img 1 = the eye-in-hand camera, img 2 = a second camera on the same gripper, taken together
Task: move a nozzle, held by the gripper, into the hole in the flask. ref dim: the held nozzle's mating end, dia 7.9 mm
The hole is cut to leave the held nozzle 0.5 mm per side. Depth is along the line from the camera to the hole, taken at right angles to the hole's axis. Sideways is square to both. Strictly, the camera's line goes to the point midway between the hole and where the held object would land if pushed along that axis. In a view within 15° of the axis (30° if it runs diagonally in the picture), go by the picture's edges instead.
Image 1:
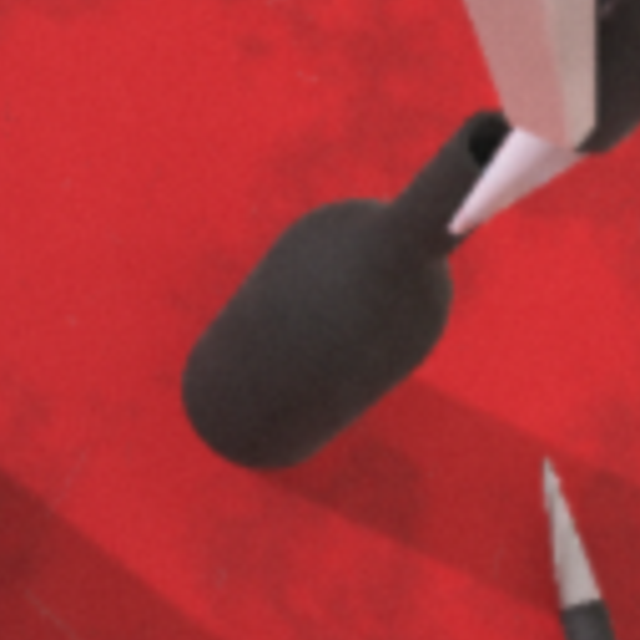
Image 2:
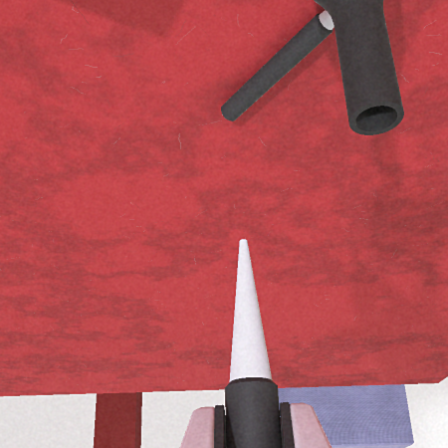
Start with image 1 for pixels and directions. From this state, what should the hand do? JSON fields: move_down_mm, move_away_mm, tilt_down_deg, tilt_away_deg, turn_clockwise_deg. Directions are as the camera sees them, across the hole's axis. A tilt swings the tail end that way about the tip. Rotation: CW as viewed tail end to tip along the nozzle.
{"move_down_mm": -3.3, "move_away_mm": 30.3, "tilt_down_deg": 0, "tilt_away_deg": 0, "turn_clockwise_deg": 0}
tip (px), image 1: (458,227)
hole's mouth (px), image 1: (499,148)
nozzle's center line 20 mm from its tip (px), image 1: (536,151)
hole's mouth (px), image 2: (376,119)
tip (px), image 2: (243,241)
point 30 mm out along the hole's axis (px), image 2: (398,241)
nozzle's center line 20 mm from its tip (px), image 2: (248,335)
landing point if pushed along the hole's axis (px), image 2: (237,132)
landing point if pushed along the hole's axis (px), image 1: (373,310)
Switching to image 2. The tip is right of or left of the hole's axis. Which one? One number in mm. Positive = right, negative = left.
-30.4
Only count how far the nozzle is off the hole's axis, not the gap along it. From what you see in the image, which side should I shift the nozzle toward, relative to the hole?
The right
